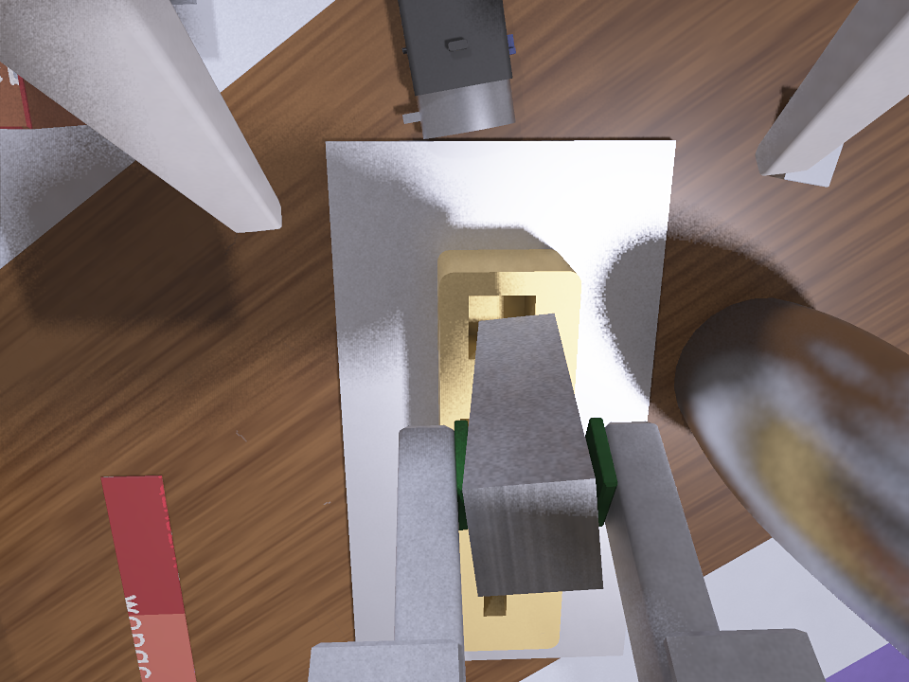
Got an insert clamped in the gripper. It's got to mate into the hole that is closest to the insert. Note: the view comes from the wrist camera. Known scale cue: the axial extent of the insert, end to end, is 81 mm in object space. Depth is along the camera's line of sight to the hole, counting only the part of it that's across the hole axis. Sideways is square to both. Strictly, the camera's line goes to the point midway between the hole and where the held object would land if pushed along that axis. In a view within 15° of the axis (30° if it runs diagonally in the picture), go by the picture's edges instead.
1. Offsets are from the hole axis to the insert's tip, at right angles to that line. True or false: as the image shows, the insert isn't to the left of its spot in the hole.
True
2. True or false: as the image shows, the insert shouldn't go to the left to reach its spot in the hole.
False
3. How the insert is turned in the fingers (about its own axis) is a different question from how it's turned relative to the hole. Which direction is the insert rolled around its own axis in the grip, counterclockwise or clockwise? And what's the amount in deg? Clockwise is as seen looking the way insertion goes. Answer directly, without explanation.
7.5 deg counterclockwise
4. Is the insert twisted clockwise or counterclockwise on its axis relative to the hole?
Counterclockwise
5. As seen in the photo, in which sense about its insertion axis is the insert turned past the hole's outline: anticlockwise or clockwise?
anticlockwise
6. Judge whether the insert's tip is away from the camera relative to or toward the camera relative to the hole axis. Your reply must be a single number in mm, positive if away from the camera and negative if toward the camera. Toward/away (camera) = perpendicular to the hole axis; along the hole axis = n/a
-2.8
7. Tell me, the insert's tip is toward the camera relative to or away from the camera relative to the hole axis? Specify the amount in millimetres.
2.8 mm toward
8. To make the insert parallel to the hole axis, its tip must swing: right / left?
Left
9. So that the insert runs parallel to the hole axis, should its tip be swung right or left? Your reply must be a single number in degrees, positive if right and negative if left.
-5.7
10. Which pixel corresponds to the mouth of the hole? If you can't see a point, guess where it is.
[501, 327]
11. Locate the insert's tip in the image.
[520, 352]
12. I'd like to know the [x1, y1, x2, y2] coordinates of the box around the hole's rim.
[468, 295, 536, 359]
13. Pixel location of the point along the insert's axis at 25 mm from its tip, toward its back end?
[523, 390]
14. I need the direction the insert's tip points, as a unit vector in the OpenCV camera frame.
[0.07, -0.33, 0.94]
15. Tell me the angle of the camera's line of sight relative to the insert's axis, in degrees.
20.6
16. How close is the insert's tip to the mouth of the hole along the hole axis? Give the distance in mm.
31.1 mm
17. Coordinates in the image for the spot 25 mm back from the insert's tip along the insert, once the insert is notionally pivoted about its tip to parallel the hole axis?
[534, 390]
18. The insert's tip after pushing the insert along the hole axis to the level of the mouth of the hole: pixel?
[506, 316]
